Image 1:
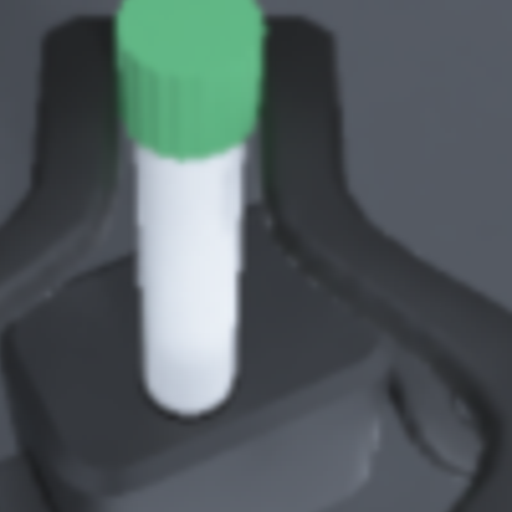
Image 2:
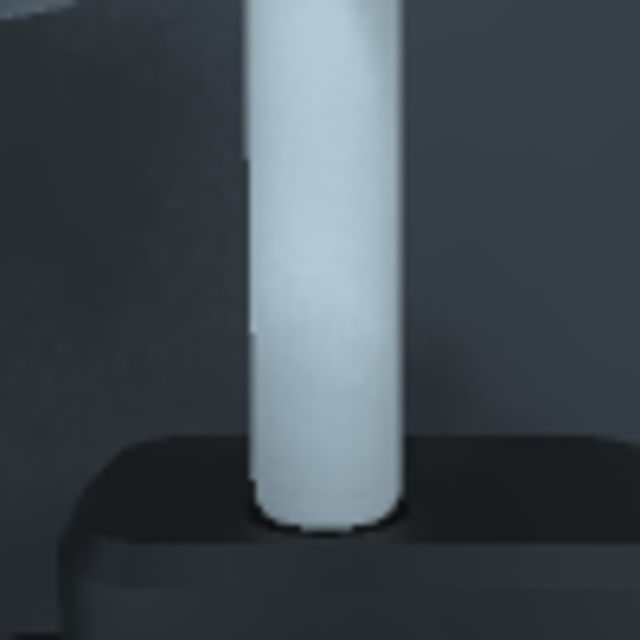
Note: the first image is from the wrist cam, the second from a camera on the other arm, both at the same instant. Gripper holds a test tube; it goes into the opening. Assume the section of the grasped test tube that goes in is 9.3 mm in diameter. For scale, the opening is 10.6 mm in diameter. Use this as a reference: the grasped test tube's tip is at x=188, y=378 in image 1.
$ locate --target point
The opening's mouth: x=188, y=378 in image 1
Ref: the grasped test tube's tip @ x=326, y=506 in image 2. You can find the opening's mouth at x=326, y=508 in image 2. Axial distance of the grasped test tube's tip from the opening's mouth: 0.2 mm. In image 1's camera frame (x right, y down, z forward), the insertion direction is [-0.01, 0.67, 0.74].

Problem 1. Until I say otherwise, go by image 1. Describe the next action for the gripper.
It's lined up and straight, so push it straight in.
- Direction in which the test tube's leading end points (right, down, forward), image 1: [-0.01, 0.67, 0.74]
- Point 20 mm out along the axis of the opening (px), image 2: x=324, y=202
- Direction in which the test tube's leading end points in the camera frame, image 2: [0.00, 0.91, 0.41]
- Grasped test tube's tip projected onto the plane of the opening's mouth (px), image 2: x=326, y=508
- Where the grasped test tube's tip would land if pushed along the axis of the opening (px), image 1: x=188, y=378
